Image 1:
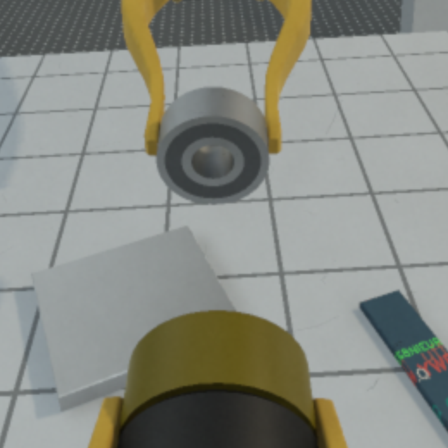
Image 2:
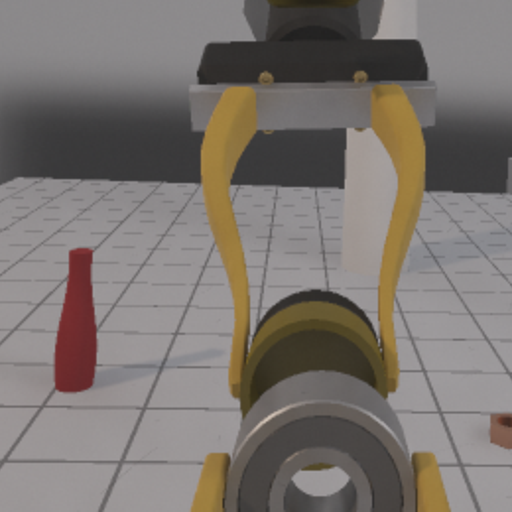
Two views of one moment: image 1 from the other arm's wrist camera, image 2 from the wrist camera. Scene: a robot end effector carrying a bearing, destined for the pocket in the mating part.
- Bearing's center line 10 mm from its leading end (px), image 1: (213, 135)
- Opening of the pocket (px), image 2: (313, 394)
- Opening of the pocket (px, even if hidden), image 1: (218, 373)
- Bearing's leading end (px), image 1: (212, 162)

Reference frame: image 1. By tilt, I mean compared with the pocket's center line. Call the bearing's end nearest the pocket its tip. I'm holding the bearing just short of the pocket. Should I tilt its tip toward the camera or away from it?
Toward the camera.

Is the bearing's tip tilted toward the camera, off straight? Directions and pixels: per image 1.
No.

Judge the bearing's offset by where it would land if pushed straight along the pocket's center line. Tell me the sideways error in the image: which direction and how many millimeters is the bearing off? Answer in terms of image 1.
Left, 1.8 mm
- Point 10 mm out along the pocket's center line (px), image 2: (313, 415)
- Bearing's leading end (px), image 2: (320, 461)

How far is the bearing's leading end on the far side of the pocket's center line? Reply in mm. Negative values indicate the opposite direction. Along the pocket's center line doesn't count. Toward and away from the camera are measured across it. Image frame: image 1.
-9.2
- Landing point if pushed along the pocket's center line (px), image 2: (321, 349)
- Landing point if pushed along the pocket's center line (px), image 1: (208, 336)
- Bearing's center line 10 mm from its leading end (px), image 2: (320, 495)
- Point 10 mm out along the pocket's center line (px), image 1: (218, 325)

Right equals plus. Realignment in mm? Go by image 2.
-1.4 mm

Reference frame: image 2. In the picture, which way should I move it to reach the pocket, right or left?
left

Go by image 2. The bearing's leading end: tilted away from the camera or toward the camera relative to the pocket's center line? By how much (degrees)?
Away, 3°
